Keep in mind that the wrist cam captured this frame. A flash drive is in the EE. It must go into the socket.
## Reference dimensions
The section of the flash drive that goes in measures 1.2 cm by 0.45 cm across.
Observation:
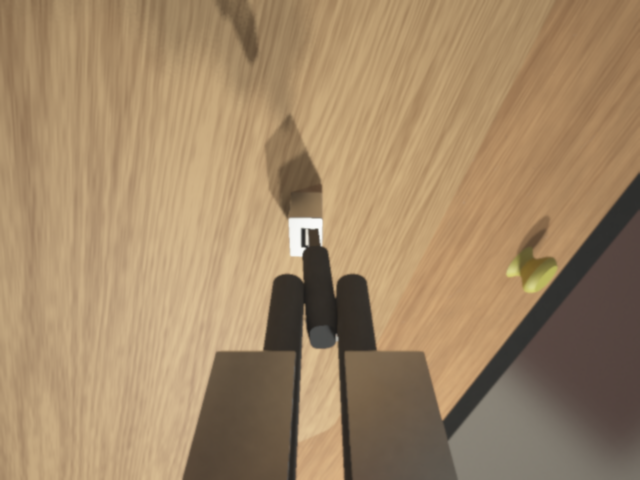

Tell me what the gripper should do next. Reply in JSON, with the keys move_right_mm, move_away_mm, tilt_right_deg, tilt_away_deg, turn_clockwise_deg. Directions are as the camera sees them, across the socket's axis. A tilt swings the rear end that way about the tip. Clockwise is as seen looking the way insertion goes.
{"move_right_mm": -3.4, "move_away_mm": 15.3, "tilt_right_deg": -4, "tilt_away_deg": 0, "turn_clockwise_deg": 1}
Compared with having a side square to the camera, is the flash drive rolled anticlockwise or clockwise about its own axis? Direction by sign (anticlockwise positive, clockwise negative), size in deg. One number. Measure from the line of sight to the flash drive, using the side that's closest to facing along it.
-3.9
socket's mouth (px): (305, 238)
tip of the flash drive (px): (313, 239)
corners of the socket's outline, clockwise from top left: (300, 227), (310, 227), (310, 248), (300, 248)
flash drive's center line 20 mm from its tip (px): (316, 273)
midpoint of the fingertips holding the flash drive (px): (320, 288)
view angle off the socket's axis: 37.7°
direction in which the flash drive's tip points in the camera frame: [-0.08, -0.61, 0.79]
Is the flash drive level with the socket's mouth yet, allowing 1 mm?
no
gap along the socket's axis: 20.7 mm
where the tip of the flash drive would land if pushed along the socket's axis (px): (314, 211)
